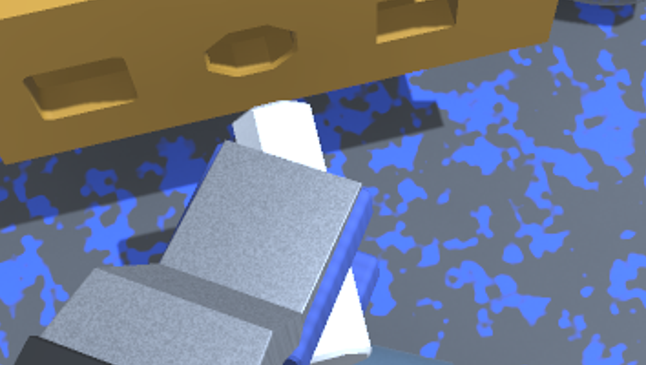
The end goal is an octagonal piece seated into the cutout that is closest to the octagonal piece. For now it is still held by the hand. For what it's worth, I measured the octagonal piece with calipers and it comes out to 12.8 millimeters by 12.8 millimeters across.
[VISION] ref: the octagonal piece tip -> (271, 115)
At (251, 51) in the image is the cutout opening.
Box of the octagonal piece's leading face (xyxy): [236, 100, 306, 130]
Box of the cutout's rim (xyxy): [208, 28, 294, 74]
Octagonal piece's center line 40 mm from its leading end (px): (328, 354)
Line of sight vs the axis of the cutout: 62°
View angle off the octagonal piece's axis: 69°
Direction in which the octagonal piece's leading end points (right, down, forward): [-0.24, -0.91, 0.34]
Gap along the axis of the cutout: 9.1 mm
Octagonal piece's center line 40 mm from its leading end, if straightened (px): (328, 349)
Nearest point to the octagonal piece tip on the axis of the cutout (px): (263, 101)
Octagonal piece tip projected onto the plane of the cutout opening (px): (259, 67)
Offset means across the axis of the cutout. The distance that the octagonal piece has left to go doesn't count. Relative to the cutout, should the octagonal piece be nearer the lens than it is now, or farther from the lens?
Nearer
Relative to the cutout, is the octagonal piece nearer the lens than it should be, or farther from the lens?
Farther
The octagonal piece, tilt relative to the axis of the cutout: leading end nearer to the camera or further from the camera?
Nearer
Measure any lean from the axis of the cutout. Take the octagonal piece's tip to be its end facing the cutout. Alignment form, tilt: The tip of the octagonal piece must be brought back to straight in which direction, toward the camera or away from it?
The tip must be brought back 5° away from the camera.
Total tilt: 5°
